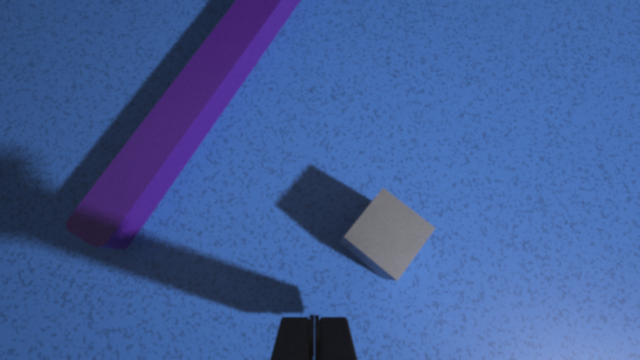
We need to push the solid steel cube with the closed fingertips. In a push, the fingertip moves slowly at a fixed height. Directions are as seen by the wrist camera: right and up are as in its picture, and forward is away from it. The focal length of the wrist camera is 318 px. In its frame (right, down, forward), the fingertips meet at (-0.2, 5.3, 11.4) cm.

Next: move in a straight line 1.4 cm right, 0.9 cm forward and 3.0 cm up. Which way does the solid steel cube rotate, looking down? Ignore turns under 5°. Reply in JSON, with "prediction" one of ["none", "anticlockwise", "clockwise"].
{"prediction": "clockwise"}

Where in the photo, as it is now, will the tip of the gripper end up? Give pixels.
(351, 238)

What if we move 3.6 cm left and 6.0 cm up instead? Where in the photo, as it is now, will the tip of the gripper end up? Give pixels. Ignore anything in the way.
(214, 161)
